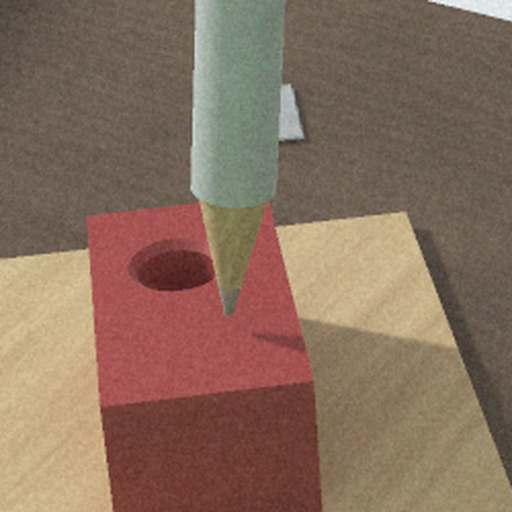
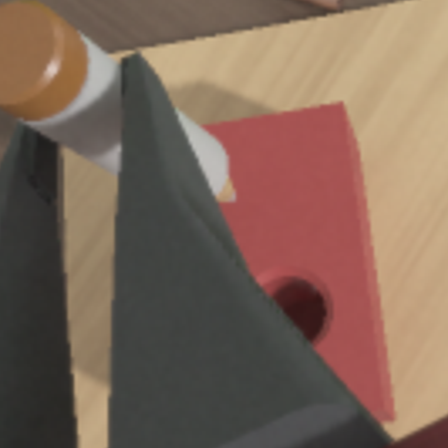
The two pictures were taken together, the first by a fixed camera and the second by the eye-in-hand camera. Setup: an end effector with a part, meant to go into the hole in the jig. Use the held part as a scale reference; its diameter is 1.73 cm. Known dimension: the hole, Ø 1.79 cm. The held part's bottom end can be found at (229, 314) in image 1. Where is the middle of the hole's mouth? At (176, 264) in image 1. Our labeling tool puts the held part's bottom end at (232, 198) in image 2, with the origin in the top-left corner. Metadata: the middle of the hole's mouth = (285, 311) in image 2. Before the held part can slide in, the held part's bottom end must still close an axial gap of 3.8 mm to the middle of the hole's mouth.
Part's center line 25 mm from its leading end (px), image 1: (232, 206)
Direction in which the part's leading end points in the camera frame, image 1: [-0.03, 0.93, 0.38]
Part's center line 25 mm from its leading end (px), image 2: (195, 174)
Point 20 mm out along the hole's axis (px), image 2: (269, 294)
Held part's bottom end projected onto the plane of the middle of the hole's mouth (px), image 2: (236, 202)
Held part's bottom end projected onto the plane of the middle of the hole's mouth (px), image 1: (230, 329)

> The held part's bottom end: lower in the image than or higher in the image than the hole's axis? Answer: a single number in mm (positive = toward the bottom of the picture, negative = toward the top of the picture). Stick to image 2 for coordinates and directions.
-27

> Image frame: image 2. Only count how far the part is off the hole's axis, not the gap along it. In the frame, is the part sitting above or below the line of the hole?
Above

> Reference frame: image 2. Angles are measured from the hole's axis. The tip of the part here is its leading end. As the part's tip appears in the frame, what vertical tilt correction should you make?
Tip tilted down

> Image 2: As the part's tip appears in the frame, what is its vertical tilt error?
Tip tilted up

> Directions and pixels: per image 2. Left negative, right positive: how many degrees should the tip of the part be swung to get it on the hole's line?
-6°

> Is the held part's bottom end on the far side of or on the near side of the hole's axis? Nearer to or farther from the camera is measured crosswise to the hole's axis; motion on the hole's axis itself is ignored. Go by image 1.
Near side

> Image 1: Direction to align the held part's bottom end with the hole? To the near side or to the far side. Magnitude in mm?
28 mm to the far side
